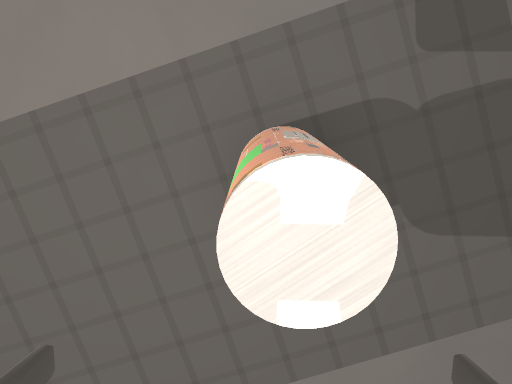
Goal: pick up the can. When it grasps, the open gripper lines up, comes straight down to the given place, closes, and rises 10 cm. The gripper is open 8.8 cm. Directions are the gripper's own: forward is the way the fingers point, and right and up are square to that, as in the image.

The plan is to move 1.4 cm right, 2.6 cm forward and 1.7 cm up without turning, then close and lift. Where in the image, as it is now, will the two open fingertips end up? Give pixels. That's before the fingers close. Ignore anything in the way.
(144, 248) and (472, 255)

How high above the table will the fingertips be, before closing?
14.5 cm

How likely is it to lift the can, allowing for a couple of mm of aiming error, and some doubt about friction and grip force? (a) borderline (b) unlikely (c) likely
b
